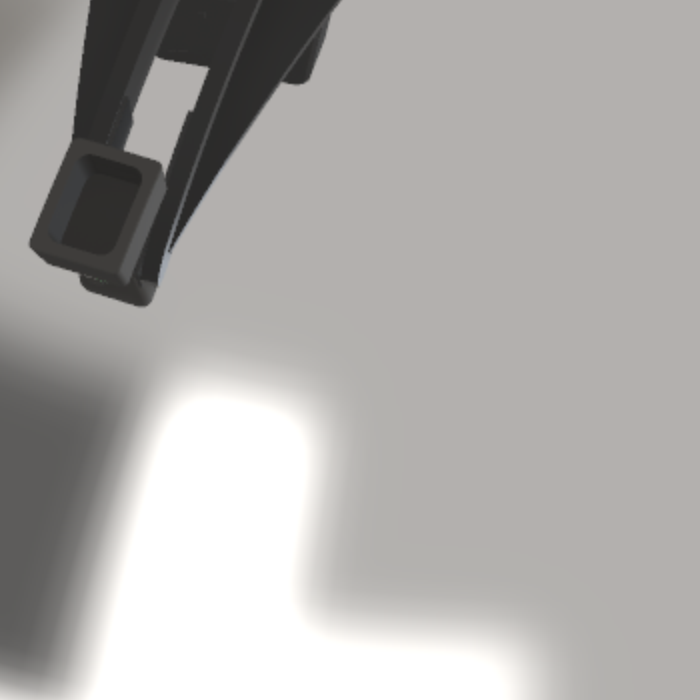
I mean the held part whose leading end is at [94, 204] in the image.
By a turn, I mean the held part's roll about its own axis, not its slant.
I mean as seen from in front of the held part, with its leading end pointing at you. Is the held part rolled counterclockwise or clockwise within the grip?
clockwise
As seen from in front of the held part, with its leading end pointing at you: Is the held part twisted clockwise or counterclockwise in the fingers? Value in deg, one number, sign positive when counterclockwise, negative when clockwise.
-5
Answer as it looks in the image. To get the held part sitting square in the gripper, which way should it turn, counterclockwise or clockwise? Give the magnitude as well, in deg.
counterclockwise, 5°
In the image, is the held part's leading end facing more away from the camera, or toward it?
toward
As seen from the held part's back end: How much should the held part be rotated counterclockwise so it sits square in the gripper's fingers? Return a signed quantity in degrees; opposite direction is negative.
-5
